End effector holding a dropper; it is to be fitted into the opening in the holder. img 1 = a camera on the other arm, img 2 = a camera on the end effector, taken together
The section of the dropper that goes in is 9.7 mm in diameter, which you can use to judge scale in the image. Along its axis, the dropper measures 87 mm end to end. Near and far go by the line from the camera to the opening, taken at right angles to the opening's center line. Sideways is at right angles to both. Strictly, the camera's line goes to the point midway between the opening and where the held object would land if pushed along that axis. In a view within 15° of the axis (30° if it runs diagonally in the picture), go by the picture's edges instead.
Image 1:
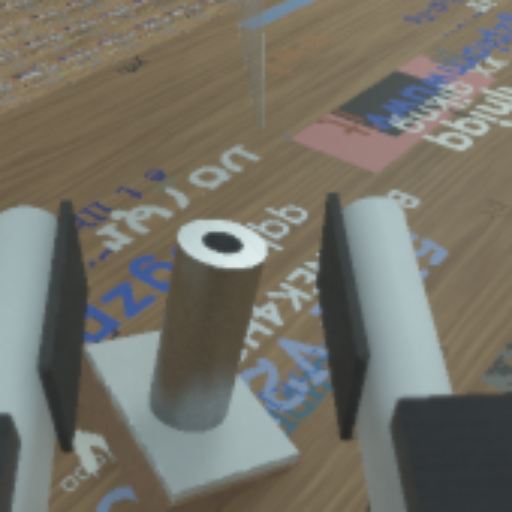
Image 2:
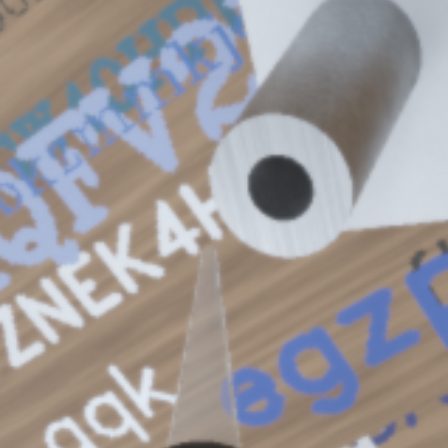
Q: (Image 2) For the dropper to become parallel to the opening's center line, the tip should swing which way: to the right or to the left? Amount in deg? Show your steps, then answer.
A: Tip at [209, 251]
30 mm back along its center line: [205, 378]
If it were straight, that would be at [135, 366]
The difference has a component of 66.0 px to the right
At about 8.19 px/mm, that's 66.0 / 8.19 = 8.1 mm
Its rear end leans asin(8.1 / 30) = 16° that way, so its tip points to the left
Final answer: Right, 16°

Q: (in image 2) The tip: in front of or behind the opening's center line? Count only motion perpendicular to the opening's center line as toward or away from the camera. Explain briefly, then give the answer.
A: Image 2: tip at [209, 251], opening at [280, 188]
Image 1: tip at [260, 126], opening at [222, 242]
Let g be the gap along the axis, d the offset away from image 2's camera, and s the offset to the right in image 2
s ≈ -4.1 mm
In image 2 it looks 12.1 mm out along the axis: 0.49 g + 0.87 d + 0.02 s = 12.1
In image 1 it looks 28.5 mm out along the axis: 0.86 g + 0.5 d + 0.07 s = 28.5
Solving: g = 37.7 mm, d = -7.2 mm
Final answer: In front

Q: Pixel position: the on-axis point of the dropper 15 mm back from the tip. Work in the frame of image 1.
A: [255, 66]

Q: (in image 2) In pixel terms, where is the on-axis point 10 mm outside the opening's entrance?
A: [263, 216]

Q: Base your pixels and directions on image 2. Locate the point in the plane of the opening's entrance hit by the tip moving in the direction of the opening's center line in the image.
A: [281, 138]

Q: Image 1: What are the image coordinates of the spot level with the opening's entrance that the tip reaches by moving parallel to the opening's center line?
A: [231, 259]

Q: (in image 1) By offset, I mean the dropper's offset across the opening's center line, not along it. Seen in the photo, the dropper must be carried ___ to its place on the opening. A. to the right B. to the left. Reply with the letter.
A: B

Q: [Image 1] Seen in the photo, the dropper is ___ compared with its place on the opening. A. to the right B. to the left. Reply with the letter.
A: A
